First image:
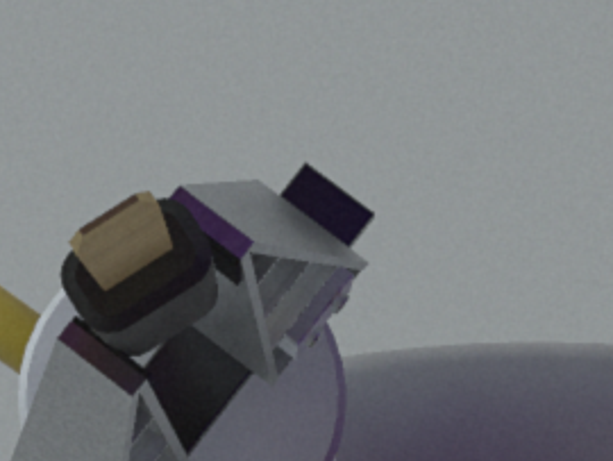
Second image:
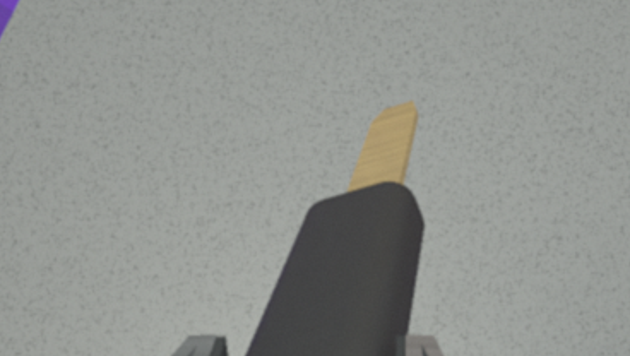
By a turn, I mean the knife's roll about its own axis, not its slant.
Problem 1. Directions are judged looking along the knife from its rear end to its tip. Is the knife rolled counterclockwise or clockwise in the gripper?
counterclockwise

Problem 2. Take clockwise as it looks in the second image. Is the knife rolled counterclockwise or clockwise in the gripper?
counterclockwise
